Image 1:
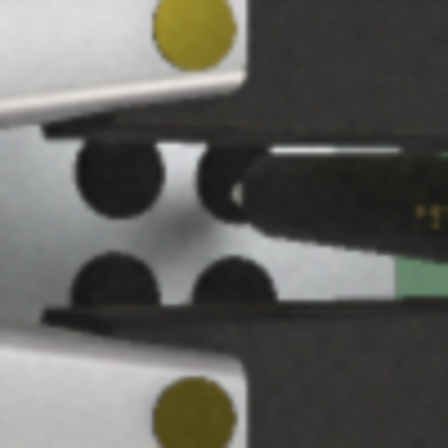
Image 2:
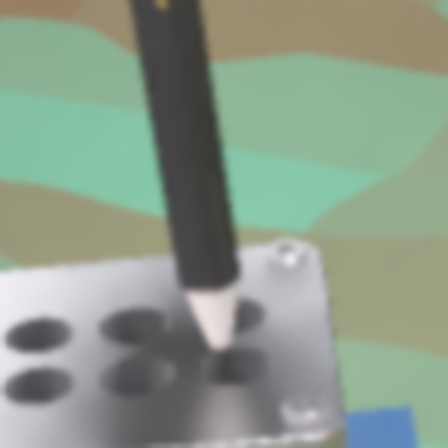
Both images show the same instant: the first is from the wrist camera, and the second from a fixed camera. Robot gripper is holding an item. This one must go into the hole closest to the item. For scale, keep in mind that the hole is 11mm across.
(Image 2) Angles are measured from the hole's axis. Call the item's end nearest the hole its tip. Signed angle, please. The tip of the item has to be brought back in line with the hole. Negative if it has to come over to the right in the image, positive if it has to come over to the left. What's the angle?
3°

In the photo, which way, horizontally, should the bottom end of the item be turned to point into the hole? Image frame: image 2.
Left

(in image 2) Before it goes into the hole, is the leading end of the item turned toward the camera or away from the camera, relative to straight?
away
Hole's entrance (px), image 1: [239, 178]
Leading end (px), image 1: [234, 192]
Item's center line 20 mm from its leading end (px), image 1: [299, 197]
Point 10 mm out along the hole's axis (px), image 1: [267, 176]
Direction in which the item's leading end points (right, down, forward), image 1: [-0.56, -0.05, 0.83]
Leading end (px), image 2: [224, 363]
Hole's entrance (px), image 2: [235, 365]
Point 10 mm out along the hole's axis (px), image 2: [228, 304]
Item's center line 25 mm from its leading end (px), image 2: [198, 209]
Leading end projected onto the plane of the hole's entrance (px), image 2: [224, 365]
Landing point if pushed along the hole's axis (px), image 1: [234, 192]

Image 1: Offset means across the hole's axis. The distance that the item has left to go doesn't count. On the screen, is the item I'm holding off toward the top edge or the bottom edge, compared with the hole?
bottom

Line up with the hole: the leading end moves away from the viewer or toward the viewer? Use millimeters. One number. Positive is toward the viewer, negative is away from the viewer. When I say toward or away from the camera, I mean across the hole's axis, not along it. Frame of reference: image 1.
-1

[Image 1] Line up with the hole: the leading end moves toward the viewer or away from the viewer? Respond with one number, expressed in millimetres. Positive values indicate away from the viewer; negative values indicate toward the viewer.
1
